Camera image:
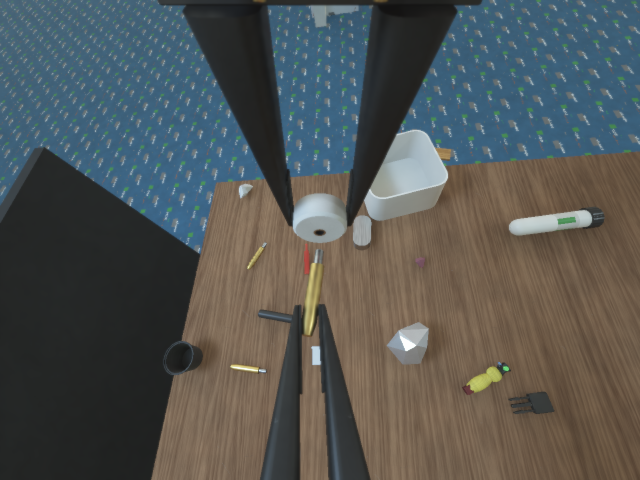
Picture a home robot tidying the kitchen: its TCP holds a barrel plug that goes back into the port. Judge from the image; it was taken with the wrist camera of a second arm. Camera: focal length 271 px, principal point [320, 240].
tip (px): [319, 250]
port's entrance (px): [319, 232]
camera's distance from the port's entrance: 17.7 cm
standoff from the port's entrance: 11.9 mm
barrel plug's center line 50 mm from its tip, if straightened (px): [319, 330]
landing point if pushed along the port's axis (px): [319, 234]
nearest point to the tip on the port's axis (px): [319, 248]
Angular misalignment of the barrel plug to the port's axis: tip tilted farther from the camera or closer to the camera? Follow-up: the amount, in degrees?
closer, 1 deg
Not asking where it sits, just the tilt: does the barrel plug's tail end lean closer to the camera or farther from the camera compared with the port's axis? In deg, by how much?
farther, 1 deg
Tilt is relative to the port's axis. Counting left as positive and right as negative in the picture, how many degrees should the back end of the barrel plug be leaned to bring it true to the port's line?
-8°
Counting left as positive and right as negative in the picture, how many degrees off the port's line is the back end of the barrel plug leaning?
8°
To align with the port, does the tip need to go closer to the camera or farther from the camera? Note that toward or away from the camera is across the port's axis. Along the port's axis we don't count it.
closer
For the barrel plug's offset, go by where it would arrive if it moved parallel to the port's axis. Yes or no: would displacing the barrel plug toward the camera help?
Yes
